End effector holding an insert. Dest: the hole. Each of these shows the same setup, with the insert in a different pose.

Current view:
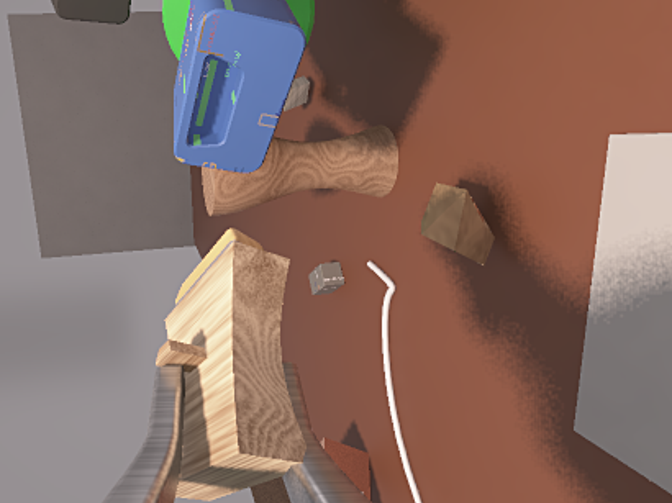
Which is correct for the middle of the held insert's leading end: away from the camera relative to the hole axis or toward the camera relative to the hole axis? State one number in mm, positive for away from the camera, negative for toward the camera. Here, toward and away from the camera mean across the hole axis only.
8.8

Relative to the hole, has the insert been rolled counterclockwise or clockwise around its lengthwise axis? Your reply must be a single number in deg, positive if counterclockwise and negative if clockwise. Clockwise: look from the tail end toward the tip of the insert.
-13
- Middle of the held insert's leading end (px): (221, 264)

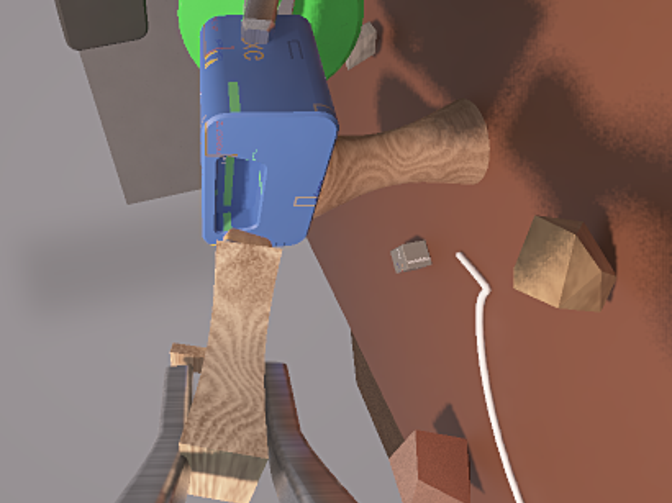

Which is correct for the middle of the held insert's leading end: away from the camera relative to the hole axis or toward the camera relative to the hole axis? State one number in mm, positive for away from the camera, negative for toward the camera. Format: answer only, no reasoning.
-4.2

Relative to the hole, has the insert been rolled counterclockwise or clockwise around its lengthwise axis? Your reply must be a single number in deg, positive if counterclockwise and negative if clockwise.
-1
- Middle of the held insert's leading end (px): (246, 266)

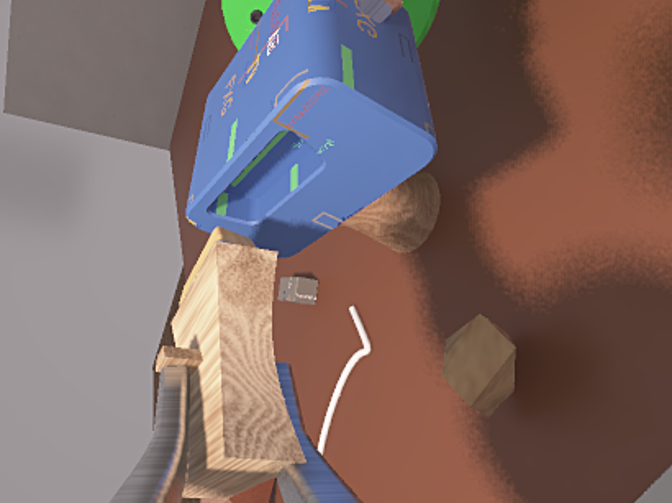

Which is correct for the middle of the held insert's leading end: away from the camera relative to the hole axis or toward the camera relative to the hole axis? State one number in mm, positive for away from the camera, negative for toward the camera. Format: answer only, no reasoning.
17.7

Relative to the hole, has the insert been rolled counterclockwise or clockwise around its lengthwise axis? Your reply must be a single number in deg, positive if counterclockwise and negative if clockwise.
11
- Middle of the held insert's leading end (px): (217, 263)

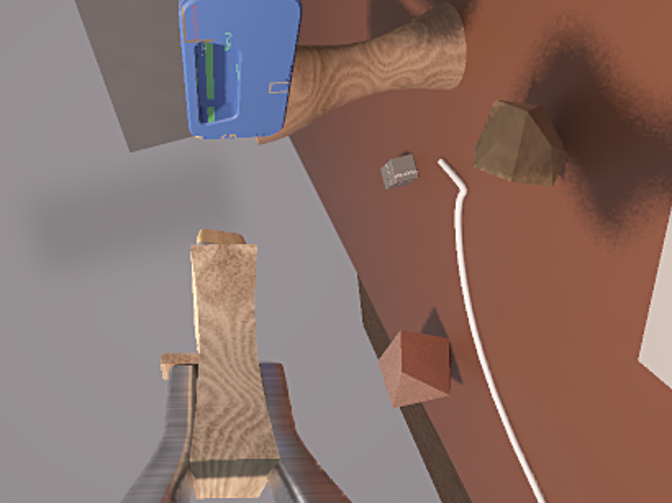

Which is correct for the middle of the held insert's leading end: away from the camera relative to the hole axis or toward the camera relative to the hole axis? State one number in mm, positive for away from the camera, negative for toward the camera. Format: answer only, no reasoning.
-2.0

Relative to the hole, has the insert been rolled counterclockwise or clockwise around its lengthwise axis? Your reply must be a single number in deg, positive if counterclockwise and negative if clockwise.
-2
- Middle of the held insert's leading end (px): (220, 263)

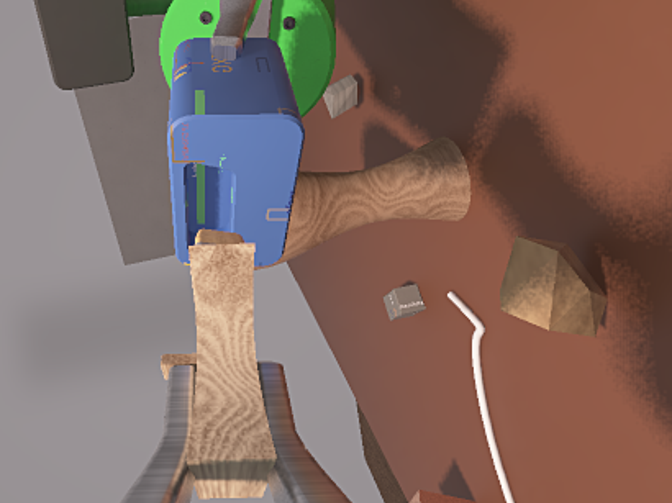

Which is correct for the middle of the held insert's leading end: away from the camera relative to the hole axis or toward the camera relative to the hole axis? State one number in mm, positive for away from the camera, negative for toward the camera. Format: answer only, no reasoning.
-2.3

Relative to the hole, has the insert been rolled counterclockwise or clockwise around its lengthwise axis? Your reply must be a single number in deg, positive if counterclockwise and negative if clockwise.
2
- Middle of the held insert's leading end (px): (221, 263)

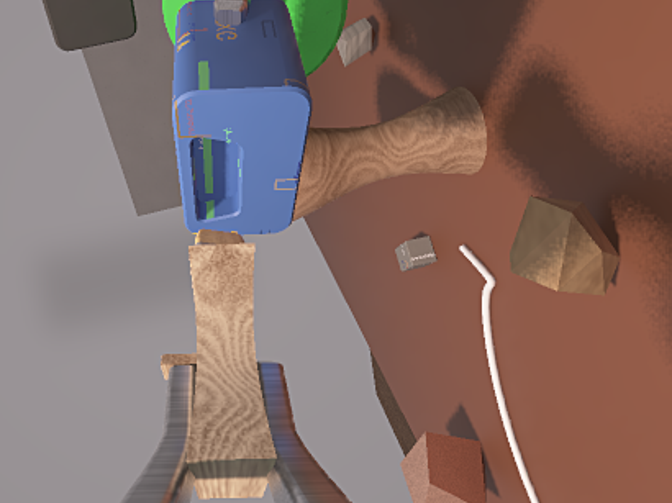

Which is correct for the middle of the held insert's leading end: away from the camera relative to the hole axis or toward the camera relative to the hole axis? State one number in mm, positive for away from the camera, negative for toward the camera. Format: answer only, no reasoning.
0.0

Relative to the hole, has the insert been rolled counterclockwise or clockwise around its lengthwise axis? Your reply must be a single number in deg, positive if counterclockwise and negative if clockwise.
0
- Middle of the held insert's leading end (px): (221, 263)
